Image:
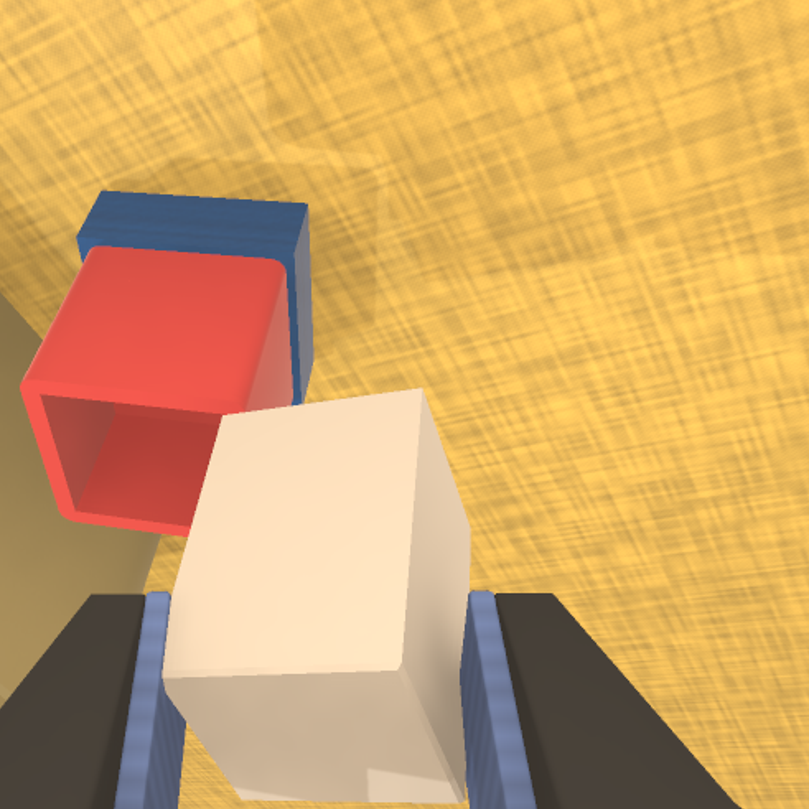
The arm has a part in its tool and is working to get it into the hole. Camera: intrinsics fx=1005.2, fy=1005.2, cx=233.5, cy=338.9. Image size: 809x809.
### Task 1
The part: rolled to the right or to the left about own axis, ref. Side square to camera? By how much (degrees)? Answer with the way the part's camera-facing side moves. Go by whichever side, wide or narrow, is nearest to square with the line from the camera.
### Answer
Left, 22°
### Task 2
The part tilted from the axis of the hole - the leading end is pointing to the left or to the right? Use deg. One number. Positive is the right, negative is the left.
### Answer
-1
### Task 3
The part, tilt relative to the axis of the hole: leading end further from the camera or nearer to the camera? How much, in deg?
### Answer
Further, 3°
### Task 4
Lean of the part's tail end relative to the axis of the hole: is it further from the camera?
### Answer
No
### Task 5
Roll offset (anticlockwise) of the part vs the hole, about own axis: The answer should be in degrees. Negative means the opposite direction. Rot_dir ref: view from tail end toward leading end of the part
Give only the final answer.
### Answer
+17
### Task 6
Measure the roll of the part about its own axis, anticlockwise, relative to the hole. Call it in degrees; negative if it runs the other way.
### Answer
+17
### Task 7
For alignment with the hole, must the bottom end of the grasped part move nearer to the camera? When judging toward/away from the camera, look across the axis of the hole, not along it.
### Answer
No
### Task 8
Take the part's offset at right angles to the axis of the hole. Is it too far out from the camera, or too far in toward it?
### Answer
Too far in toward the camera, 14 mm.
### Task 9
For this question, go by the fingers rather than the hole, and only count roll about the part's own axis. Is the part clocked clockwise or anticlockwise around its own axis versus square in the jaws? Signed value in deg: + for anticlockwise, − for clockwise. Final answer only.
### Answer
+17
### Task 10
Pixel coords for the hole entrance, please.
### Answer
(144, 466)
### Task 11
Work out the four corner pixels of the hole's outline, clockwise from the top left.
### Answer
(39, 394), (224, 414), (239, 533), (75, 511)
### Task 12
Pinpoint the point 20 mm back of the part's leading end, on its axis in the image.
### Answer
(326, 632)
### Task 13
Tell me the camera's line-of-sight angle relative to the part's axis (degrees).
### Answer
48°
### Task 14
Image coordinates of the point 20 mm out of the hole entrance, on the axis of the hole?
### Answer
(91, 611)
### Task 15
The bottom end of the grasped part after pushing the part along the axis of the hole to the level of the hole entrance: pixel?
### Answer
(353, 445)
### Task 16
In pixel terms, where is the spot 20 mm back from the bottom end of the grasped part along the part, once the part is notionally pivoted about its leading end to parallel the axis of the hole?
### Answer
(320, 636)
